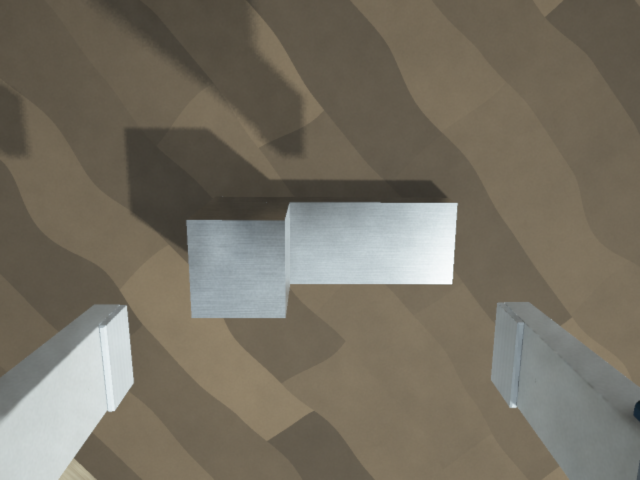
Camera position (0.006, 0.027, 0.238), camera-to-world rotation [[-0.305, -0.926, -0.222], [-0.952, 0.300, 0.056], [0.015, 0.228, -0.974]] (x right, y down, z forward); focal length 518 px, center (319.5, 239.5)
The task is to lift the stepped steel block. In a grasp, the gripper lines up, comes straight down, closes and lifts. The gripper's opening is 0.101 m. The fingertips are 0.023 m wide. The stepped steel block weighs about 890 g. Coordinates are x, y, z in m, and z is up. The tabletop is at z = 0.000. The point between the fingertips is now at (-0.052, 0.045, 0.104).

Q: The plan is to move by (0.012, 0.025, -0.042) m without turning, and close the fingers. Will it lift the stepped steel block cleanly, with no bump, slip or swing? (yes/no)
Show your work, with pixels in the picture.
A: Open fingertips: (91, 284) and (376, 283)
Their height above the table: 0.062 m
Way in: clear.
Between the pads: nothing. They close 0.005 m short of it.
Answer: no

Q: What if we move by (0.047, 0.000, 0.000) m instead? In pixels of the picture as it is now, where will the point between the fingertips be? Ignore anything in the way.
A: (256, 181)

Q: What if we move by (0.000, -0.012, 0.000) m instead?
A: (355, 330)

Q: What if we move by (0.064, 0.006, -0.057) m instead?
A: (242, 121)

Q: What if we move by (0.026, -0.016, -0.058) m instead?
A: (332, 204)

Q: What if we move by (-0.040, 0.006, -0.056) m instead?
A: (329, 376)

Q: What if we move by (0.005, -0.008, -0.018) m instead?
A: (333, 297)

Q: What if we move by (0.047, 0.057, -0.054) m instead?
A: (123, 211)

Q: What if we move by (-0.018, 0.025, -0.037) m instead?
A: (260, 364)
